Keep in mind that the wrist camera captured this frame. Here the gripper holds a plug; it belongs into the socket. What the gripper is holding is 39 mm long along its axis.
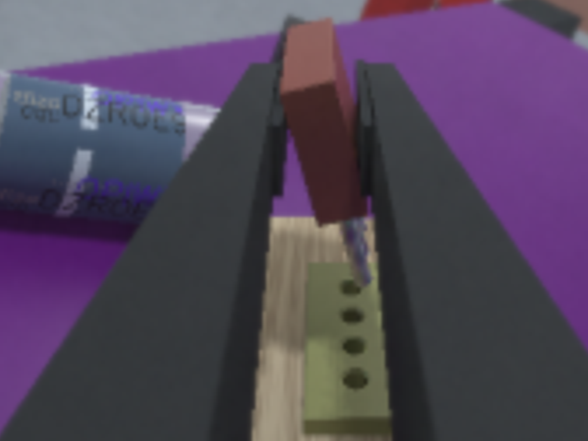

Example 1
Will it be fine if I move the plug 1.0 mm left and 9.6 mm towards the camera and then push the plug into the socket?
Not yet. Tilt the plug's rear end 15° right, pivoting on its leading end. Then make that move, and slide it straight in.
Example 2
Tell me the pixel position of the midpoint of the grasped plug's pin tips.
(360, 242)
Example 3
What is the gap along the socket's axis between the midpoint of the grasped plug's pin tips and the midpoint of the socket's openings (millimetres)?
11.5 mm
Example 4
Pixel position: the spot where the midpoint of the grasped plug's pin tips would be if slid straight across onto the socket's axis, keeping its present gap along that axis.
(354, 273)
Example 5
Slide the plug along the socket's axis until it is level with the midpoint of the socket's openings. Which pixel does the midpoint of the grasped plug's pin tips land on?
(359, 295)
